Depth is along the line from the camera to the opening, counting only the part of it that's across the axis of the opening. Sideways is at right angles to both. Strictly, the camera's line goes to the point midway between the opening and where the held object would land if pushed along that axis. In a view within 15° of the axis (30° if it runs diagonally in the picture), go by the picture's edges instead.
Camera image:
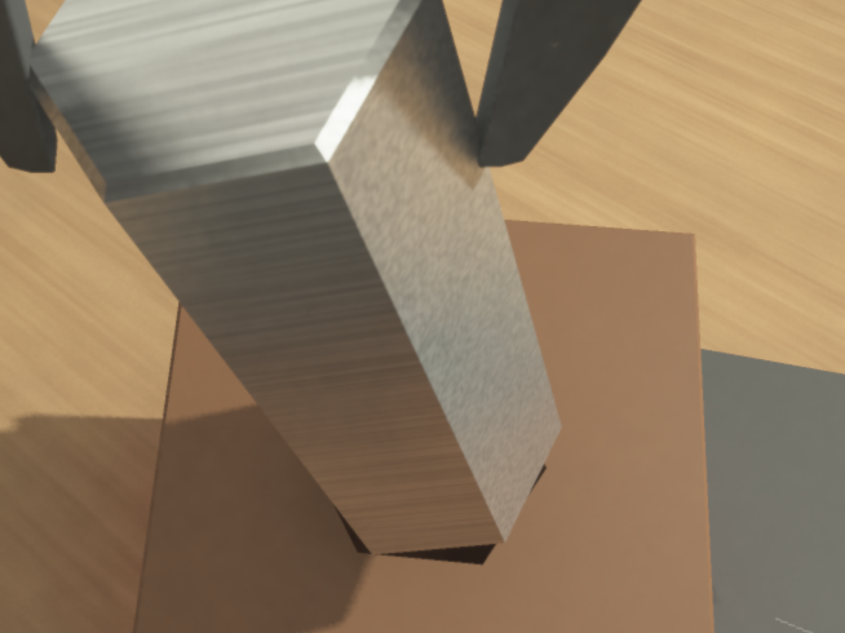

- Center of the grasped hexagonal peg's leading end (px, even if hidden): x=432, y=445
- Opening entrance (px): x=424, y=456
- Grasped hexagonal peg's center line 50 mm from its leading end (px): x=355, y=295
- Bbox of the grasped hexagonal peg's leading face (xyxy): [324, 347, 547, 547]
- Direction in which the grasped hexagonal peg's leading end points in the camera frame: [0.33, 0.45, 0.83]
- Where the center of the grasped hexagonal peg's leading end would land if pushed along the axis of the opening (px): x=423, y=471
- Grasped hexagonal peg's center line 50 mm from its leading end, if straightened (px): x=477, y=307
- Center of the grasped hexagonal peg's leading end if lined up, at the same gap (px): x=433, y=430
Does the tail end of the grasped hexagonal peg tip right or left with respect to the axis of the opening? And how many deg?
Left, 17 degrees
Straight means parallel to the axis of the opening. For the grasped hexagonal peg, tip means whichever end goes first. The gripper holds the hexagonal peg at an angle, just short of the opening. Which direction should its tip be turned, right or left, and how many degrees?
Left, 17 degrees
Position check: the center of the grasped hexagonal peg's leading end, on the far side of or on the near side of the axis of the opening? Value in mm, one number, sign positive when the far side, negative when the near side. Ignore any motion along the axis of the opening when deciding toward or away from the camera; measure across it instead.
-2
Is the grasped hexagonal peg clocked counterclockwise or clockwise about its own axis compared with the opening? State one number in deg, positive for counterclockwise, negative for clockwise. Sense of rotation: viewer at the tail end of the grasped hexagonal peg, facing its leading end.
6
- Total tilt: 17 degrees
